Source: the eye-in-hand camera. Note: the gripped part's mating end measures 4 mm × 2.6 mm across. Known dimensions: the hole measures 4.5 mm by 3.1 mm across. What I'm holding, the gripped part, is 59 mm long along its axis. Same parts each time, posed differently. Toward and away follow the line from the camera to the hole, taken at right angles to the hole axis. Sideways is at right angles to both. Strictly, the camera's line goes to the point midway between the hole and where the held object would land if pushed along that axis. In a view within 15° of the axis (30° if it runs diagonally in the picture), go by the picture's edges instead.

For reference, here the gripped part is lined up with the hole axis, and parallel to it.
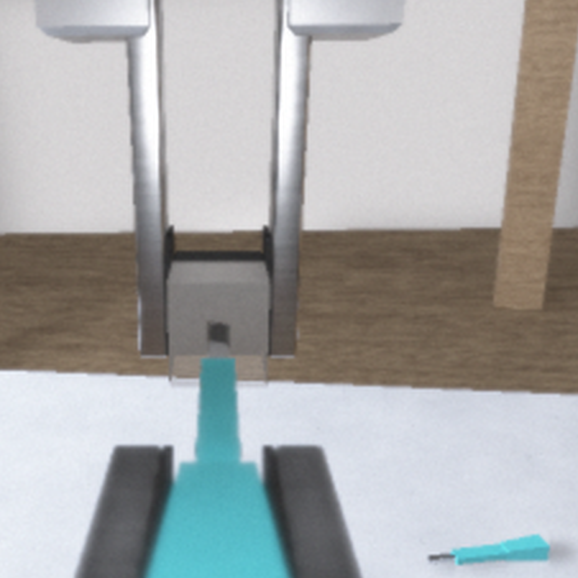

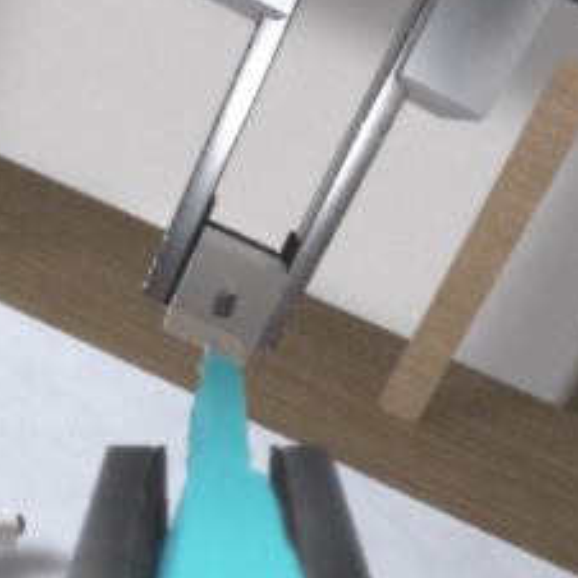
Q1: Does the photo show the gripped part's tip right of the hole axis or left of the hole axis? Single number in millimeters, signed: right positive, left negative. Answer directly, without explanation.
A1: -1.7
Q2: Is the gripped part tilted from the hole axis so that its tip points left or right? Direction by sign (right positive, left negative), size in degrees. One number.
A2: 0
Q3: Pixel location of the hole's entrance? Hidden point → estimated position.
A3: (225, 304)
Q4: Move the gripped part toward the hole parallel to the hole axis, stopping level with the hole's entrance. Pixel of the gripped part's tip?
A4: (214, 317)
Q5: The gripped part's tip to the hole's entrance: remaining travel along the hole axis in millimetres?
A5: Can't tell exactly when looking along the axis: roughly 7 to 20 mm. A look from the side would help.

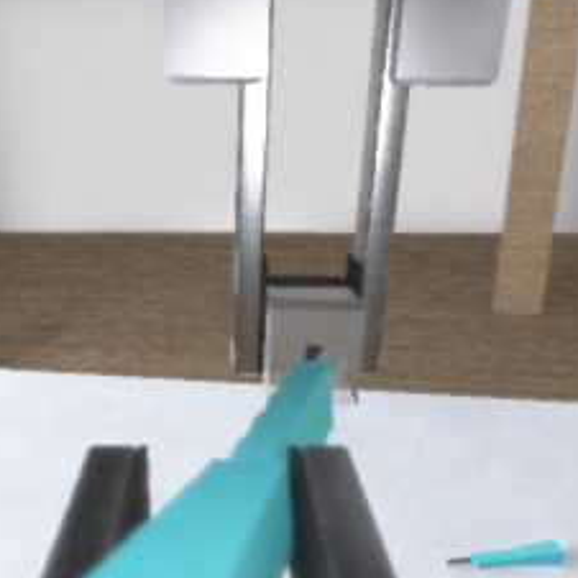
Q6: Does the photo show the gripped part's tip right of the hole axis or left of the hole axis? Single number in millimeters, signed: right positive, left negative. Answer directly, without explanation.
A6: 2.7
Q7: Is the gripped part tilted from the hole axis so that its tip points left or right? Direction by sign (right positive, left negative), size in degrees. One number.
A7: 17
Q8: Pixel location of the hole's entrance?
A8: (315, 358)
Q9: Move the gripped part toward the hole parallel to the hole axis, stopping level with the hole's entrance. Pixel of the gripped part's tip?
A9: (318, 320)
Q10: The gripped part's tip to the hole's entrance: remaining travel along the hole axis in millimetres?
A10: 17.3 mm

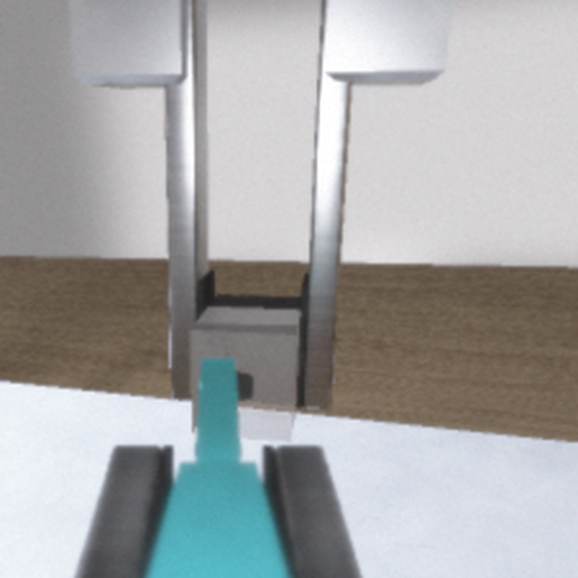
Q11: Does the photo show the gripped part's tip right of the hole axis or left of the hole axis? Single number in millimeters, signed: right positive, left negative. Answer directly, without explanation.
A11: -4.8
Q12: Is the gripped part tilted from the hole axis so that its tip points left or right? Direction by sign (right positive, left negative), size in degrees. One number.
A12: -9
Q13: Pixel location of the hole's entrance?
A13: (241, 386)
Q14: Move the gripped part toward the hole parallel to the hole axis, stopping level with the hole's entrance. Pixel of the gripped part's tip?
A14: (221, 348)
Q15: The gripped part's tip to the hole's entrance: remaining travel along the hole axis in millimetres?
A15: 2.9 mm

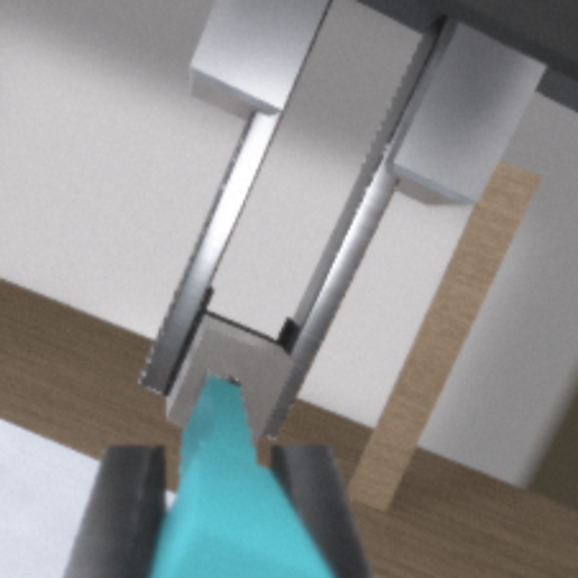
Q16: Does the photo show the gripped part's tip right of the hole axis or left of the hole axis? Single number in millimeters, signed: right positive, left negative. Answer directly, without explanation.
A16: -3.7
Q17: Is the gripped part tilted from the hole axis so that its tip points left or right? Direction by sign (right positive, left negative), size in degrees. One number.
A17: 2
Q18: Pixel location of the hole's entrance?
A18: (229, 392)
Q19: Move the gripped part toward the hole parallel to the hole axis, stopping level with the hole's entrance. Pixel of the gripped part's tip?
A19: (205, 370)
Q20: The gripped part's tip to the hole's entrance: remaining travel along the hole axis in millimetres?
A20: Can't tell exactly when looking along the axis: roughly 0 to 12 mm. A look from the side would help.
